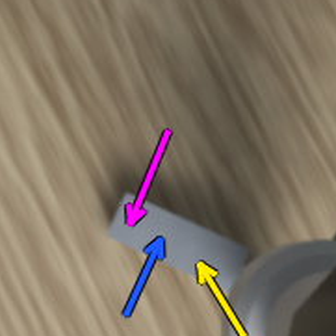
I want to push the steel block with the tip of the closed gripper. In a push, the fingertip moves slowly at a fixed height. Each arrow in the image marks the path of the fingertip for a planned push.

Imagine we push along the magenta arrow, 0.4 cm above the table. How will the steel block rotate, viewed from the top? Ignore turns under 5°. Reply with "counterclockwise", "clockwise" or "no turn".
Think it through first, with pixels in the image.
The push goes from (167, 132) to (130, 222).
In the image, it goes mostly down.
The center of mass is at (177, 243).
The push's line passes left of the center of mass.
Pushing down, left of the center of mass, turns it counterclockwise.
Answer: counterclockwise
